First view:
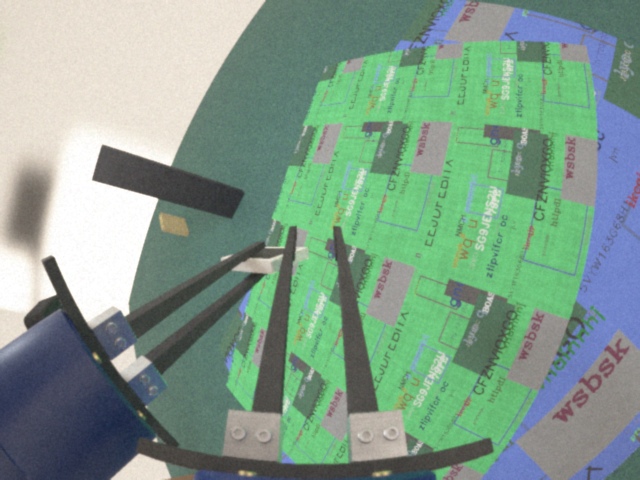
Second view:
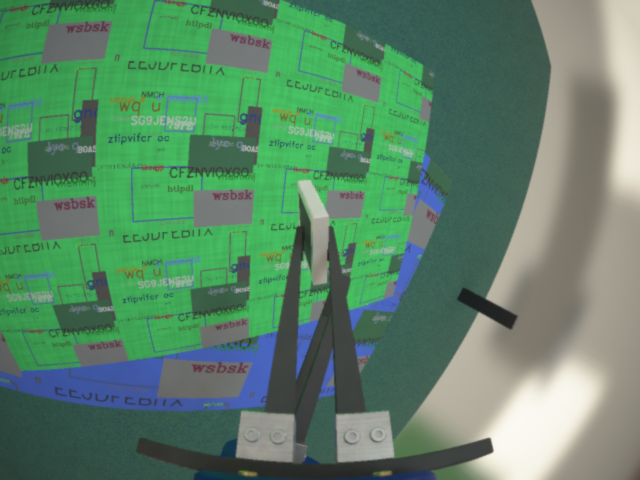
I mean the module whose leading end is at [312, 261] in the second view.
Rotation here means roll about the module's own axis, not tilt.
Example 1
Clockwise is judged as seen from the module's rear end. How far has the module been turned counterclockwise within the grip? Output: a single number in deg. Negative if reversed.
13
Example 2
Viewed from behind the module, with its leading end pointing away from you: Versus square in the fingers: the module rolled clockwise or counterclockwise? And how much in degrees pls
13° counterclockwise
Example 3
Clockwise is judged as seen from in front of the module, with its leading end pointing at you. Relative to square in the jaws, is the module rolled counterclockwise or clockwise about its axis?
Clockwise
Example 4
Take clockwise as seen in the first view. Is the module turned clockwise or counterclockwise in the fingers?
Clockwise
